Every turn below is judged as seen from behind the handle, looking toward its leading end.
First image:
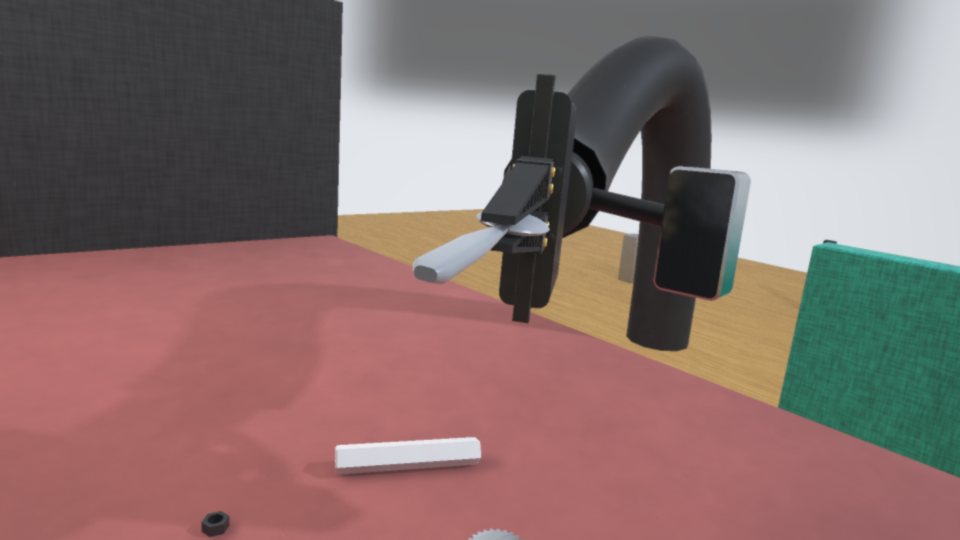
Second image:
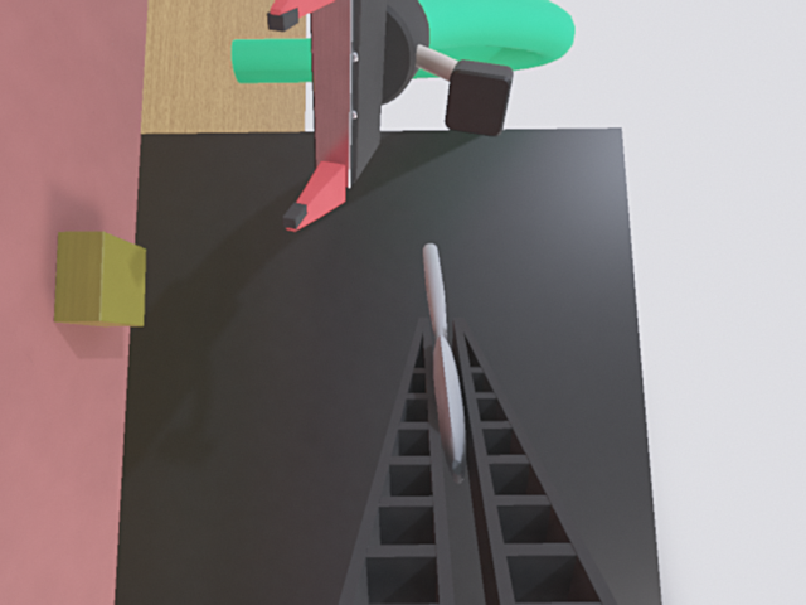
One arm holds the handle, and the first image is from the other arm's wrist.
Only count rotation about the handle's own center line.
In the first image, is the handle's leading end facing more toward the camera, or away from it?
toward
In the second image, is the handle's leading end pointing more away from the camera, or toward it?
away
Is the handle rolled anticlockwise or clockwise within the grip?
anticlockwise
